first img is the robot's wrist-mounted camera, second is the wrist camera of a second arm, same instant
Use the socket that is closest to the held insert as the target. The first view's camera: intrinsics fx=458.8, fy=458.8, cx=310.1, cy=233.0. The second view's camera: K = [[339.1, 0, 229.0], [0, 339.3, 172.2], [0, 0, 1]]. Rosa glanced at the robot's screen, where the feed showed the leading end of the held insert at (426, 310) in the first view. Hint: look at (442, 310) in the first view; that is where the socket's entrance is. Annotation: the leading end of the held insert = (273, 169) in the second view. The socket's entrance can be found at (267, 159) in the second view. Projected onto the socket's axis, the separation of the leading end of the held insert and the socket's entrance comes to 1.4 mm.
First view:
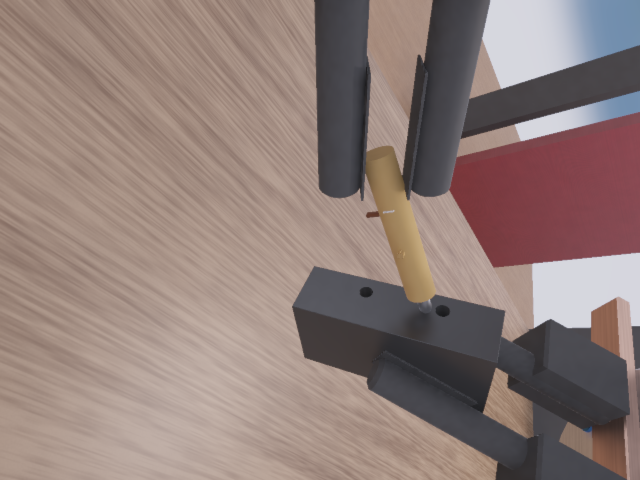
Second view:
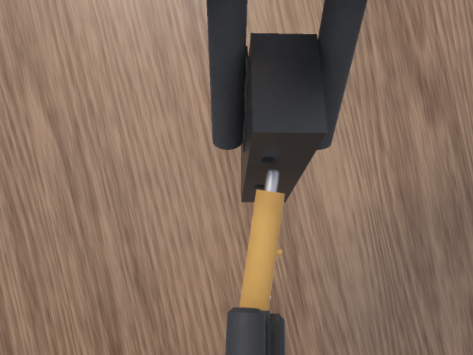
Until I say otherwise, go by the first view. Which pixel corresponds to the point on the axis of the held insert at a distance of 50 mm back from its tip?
(378, 158)
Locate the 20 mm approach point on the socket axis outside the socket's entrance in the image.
(447, 265)
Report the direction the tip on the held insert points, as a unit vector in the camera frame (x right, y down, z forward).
[0.35, 0.83, 0.43]
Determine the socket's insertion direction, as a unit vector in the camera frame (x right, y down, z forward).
[0.12, 0.73, 0.68]
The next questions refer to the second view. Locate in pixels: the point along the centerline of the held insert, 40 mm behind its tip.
(254, 304)
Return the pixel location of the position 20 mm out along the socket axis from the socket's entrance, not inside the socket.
(270, 228)
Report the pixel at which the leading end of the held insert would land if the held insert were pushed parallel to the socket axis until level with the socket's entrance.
(273, 165)
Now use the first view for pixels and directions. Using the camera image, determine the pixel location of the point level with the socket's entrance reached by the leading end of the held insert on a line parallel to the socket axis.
(426, 312)
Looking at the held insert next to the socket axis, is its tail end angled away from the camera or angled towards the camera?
Away
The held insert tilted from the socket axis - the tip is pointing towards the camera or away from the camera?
Towards
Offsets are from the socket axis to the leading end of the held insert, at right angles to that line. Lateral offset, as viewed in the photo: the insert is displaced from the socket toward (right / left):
Left
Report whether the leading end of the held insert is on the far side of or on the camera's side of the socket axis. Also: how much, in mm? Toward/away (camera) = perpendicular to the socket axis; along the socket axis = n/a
Camera's side, 2 mm
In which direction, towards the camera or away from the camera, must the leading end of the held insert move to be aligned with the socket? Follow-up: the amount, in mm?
Away, 2 mm
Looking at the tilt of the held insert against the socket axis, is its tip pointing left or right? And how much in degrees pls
Right, 17°
